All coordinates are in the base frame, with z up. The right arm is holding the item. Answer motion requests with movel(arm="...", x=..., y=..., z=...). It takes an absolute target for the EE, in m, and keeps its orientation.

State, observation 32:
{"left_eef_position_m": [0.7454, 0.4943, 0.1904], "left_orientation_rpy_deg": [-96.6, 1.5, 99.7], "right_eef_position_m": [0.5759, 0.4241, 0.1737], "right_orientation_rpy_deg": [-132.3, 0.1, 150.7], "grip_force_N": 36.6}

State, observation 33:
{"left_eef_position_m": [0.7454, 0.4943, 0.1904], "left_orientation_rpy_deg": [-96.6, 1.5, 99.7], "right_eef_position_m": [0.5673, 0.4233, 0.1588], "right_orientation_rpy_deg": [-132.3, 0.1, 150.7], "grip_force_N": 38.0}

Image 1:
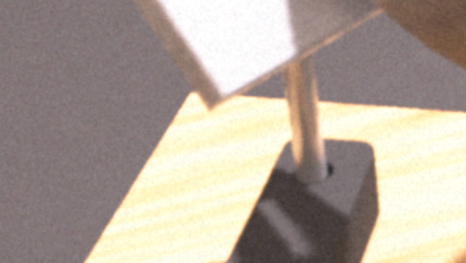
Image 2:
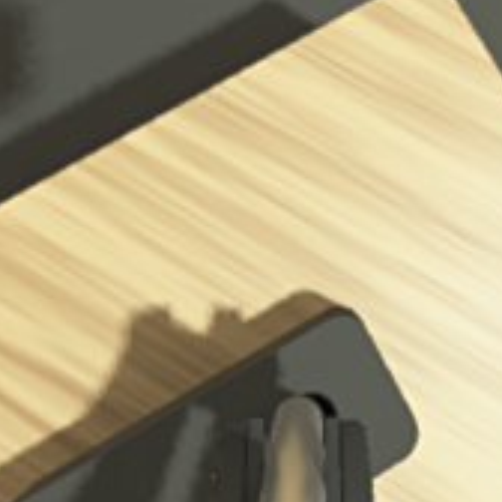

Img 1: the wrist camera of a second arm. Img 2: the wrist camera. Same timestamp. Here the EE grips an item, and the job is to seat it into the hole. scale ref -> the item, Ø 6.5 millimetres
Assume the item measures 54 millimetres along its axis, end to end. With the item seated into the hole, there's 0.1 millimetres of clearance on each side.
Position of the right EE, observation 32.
[0.5759, 0.4241, 0.1737]

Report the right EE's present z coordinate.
0.1588 m
